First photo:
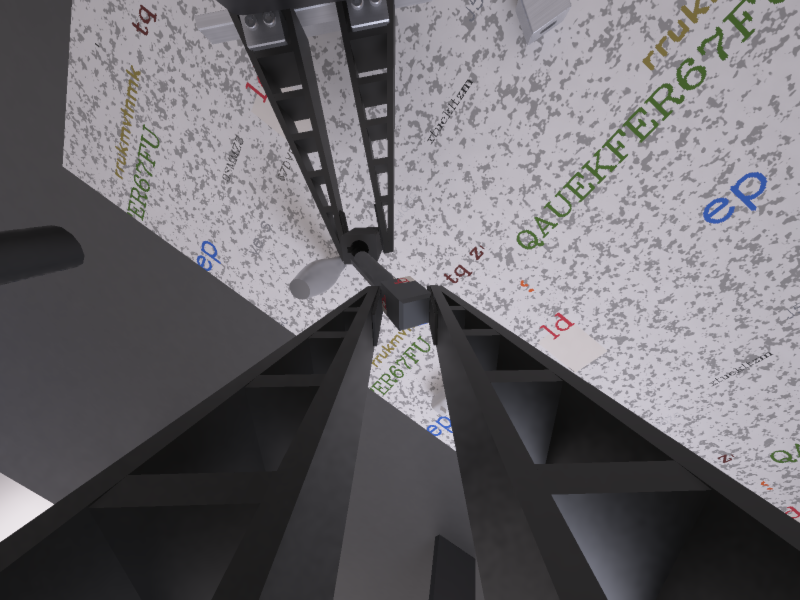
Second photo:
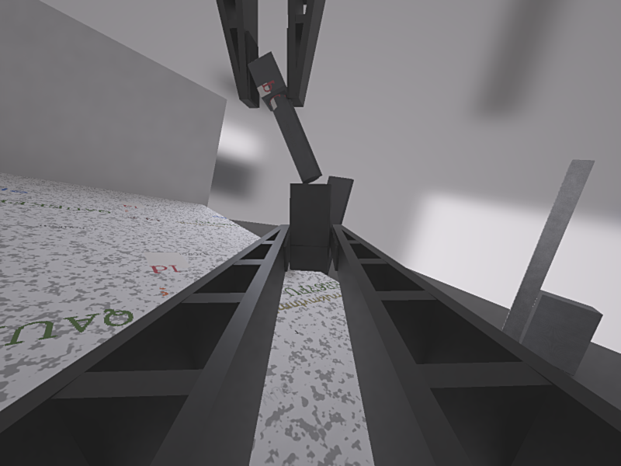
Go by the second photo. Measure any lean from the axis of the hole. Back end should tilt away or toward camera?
toward
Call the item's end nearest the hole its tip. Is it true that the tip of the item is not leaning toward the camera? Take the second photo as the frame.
No
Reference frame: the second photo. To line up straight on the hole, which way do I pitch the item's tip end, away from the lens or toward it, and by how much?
Away from the lens, 13°
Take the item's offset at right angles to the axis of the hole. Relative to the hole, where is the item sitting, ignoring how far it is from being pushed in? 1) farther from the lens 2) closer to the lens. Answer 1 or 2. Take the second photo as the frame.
1
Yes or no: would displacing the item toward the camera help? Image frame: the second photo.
Yes
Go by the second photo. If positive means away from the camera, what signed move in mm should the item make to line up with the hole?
-4.5 mm
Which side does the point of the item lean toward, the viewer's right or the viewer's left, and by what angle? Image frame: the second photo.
The viewer's right, 24°
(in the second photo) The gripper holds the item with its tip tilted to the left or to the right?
The tip is tilted to the right.
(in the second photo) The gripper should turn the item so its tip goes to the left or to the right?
So the tip goes to the left.
